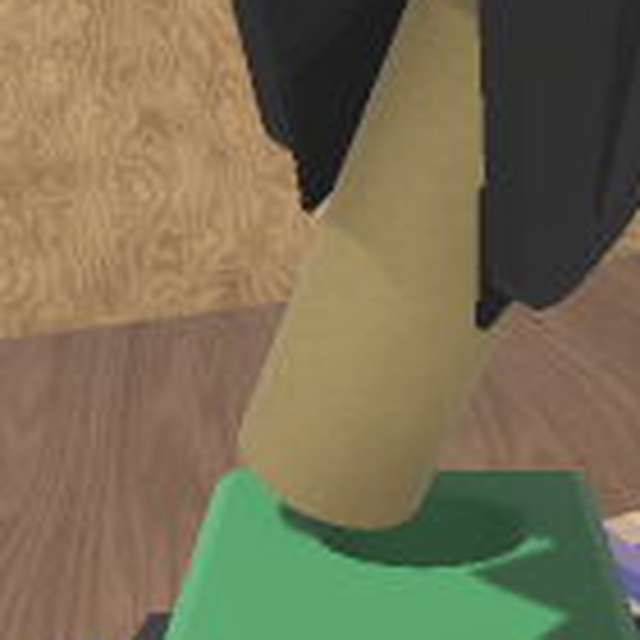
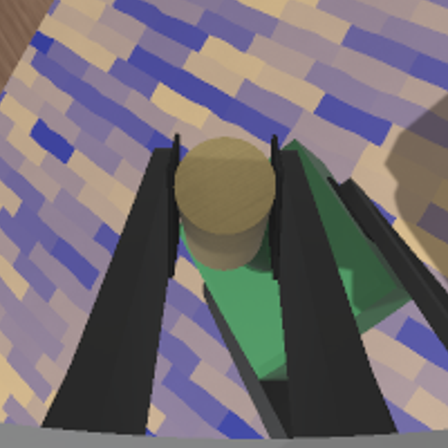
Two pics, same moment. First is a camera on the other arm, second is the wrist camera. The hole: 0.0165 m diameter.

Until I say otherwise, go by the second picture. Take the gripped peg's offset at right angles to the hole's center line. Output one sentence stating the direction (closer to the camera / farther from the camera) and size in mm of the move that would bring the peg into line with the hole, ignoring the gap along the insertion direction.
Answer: Move it 7 mm closer to the camera.

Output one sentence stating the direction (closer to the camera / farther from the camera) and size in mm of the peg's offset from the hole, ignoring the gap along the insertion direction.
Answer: The peg is 7 mm farther from the camera.

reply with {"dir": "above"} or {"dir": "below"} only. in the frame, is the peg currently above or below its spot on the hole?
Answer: {"dir": "below"}

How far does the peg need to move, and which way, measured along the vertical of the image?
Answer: 4 mm toward the top

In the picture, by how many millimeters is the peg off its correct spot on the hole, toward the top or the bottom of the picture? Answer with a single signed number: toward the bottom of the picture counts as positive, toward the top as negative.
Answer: +4 mm

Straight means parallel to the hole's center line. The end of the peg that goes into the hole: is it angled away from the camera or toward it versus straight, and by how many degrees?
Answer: Away from the camera, 23°

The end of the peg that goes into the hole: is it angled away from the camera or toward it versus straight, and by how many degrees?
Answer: Away from the camera, 23°

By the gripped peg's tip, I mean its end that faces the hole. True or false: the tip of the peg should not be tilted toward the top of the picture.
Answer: False

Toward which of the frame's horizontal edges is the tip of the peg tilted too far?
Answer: Toward the bottom edge

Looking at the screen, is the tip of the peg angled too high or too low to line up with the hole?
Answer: Too low
